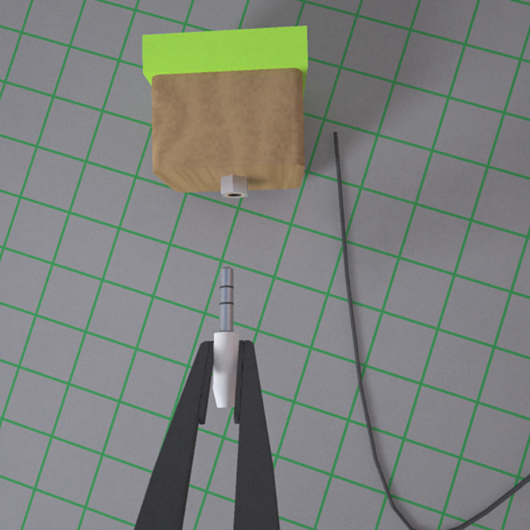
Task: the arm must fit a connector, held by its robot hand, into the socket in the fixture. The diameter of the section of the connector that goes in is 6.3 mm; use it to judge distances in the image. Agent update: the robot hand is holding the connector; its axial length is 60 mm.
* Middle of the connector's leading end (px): (226, 268)
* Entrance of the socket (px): (234, 195)
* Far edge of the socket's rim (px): (234, 196)
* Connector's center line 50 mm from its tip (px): (226, 381)
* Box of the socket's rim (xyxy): [227, 193, 241, 196]
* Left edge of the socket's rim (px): (227, 195)
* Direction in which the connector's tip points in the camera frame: [-0.02, -0.95, 0.32]
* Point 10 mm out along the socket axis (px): (235, 215)
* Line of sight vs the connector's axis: 72°
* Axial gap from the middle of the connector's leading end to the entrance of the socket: 0.0357 m
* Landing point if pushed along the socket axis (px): (225, 191)
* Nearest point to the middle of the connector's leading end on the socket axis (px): (236, 268)

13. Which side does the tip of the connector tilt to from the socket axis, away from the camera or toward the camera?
Away

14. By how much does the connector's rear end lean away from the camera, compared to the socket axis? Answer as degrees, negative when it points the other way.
-16

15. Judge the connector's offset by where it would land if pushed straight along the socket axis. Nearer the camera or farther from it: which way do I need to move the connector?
Farther from it.

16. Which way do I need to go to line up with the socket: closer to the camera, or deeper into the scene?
Deeper into the scene.
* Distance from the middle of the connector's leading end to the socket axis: 0.0087 m
